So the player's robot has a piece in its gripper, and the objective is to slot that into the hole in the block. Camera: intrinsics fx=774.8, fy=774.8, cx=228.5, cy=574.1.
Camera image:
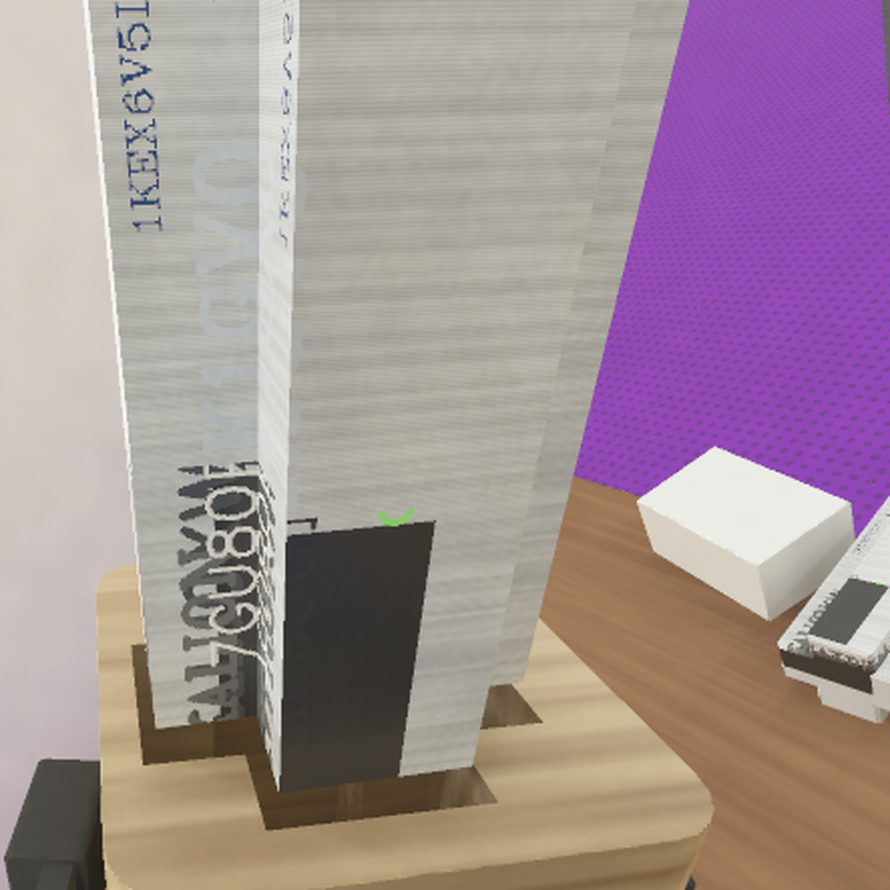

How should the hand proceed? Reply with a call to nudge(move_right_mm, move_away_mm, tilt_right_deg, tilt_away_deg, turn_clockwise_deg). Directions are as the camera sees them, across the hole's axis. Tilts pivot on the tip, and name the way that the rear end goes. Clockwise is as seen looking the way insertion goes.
nudge(0.3, 0.1, 1, 5, 0)
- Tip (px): [321, 658]
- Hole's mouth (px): [322, 680]
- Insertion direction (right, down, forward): [-0.01, 0.89, 0.46]
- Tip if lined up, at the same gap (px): [323, 657]
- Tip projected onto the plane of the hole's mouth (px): [319, 681]
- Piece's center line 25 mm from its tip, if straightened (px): [336, 446]
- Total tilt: 5°
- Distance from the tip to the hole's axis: 0.4 mm
